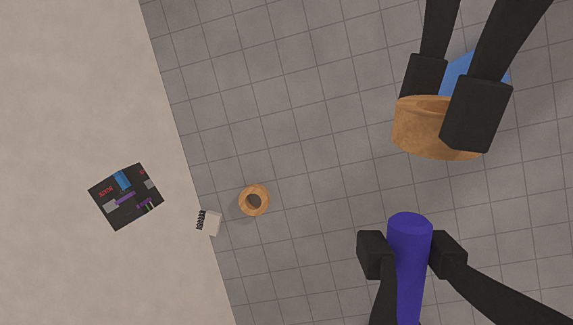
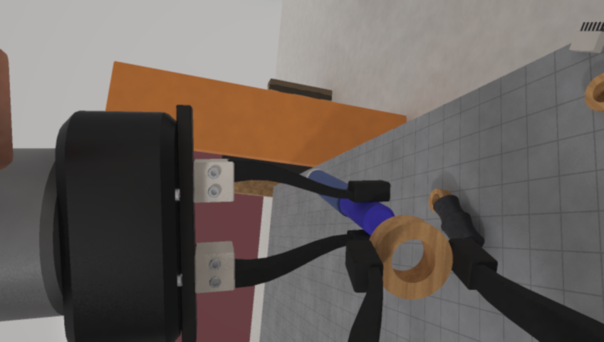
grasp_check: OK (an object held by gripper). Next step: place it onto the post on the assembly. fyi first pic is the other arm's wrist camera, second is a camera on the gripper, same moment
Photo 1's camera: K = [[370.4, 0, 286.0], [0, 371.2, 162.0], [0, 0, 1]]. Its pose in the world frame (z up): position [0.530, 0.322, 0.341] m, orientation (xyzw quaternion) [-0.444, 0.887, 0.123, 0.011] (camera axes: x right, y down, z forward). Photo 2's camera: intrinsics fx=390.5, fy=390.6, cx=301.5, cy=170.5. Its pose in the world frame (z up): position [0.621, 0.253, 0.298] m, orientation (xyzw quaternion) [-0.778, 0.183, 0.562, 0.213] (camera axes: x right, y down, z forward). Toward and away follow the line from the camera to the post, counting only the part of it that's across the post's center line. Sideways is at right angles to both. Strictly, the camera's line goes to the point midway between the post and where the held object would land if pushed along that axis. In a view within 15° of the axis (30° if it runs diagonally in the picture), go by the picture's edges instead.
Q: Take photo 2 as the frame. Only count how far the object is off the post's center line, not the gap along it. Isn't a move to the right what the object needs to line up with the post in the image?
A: Yes

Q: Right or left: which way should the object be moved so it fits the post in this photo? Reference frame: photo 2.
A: right

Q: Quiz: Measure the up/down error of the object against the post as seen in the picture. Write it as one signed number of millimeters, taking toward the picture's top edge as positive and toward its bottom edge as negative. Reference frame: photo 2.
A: -4.5 mm

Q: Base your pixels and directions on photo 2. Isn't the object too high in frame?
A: No

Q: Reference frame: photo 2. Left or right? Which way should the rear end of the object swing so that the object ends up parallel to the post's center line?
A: right
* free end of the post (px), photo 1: (410, 218)
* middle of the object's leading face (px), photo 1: (435, 142)
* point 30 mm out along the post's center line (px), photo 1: (421, 138)
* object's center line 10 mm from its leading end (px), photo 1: (441, 113)
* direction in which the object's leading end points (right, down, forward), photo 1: [-0.01, 0.91, 0.42]
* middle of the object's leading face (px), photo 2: (403, 250)
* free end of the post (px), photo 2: (381, 222)
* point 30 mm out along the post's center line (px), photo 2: (408, 240)
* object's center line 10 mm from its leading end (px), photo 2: (411, 259)
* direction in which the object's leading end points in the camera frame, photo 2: [-0.05, -0.11, 0.99]
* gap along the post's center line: 28.7 mm
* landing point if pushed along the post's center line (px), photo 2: (378, 231)
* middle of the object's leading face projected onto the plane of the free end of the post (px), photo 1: (424, 220)
